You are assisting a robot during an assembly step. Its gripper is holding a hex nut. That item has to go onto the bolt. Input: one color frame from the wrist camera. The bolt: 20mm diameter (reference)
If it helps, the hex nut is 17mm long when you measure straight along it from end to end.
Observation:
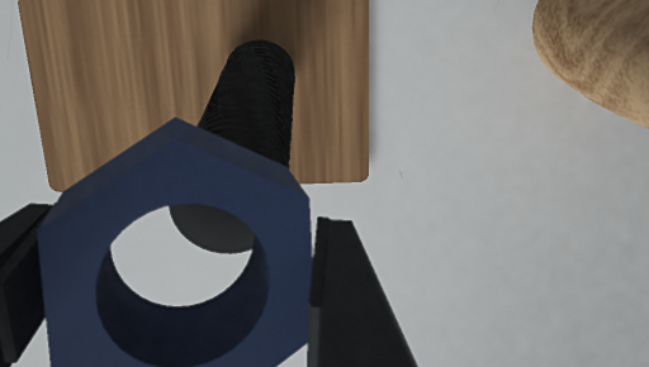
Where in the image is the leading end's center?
[184, 238]
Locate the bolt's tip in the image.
[226, 205]
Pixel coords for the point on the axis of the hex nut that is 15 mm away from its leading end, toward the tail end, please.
[185, 280]
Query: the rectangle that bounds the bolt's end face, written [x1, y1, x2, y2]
[170, 155, 281, 252]
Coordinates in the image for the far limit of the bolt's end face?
[212, 251]
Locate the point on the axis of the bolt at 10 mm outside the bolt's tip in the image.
[217, 239]
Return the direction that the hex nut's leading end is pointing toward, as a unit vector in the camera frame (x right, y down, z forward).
[-0.24, -0.08, 0.97]
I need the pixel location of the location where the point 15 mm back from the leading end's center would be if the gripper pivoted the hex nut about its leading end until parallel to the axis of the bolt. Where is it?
[161, 304]
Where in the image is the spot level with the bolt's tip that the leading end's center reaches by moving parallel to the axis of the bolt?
[195, 205]
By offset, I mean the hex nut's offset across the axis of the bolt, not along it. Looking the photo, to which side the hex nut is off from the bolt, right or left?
Left
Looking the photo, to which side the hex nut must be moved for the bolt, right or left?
Right
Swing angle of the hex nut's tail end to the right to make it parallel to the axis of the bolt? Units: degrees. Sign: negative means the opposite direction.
-7.7
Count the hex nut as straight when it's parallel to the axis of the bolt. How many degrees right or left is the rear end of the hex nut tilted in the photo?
7.7° right.
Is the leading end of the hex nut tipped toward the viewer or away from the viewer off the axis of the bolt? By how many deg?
away, 15.2 degrees
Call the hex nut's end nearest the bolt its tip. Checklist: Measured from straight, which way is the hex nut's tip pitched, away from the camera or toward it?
The tip is pitched 15.2° away from the camera.
